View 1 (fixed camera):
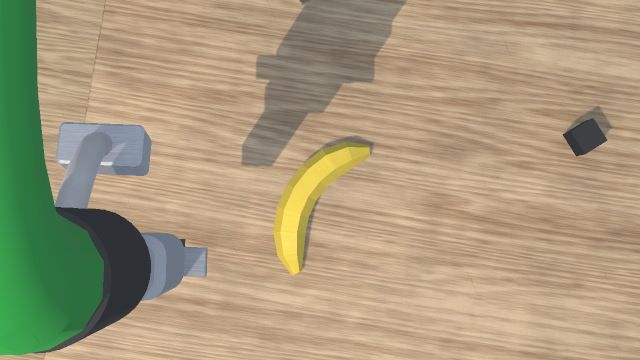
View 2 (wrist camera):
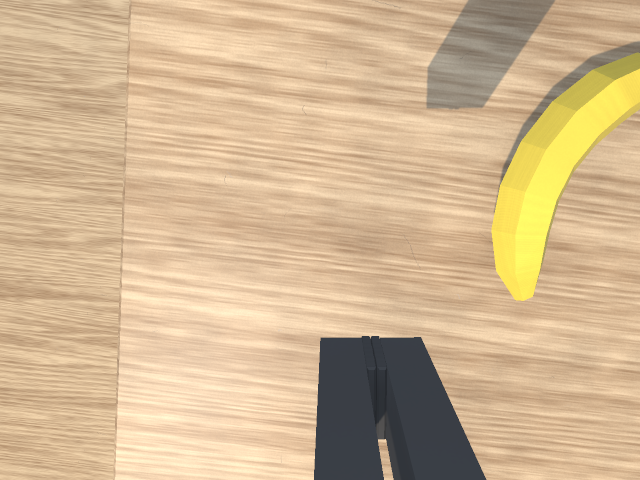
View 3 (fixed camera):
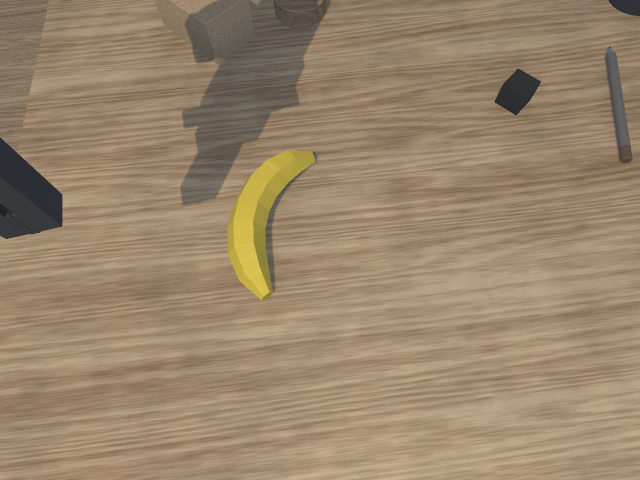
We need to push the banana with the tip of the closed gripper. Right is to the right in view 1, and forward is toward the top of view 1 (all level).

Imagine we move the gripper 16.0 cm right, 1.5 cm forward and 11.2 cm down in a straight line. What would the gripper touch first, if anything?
Nothing
